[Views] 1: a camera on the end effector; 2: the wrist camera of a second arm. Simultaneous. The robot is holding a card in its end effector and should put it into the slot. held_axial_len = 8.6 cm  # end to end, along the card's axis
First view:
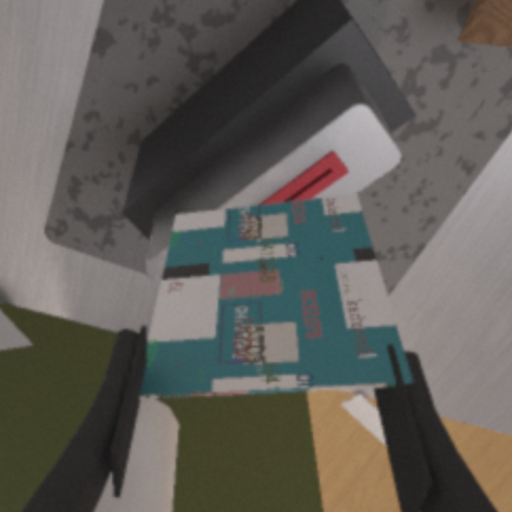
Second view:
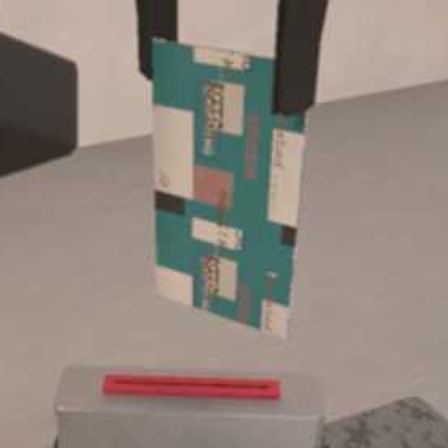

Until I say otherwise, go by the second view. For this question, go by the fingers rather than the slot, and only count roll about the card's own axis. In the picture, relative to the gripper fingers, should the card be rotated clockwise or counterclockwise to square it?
It should be rotated clockwise.
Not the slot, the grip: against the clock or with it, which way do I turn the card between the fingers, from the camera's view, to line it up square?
with
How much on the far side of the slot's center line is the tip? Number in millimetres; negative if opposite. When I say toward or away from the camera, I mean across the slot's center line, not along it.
+13
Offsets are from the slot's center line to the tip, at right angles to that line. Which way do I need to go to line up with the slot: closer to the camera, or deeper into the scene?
Closer to the camera.
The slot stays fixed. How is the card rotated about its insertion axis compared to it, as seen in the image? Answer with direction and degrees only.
clockwise 33 degrees
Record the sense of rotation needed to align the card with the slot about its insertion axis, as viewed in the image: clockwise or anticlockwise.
anticlockwise
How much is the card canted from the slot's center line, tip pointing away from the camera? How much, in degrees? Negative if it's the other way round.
-3
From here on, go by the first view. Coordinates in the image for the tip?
(263, 205)
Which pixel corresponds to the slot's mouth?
(262, 219)
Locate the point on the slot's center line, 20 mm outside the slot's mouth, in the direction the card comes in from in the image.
(265, 249)
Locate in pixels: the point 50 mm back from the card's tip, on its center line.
(265, 294)
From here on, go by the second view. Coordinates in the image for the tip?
(219, 315)
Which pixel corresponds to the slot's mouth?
(191, 384)
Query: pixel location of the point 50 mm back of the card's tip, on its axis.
(223, 174)
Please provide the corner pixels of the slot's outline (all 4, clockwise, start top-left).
(116, 380), (267, 385), (267, 388), (115, 383)
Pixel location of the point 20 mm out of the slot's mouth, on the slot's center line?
(191, 337)
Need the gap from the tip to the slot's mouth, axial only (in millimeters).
21 mm
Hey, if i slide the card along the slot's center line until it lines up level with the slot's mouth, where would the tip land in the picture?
(217, 363)
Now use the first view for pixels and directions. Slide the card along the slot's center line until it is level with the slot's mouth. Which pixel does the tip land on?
(260, 176)
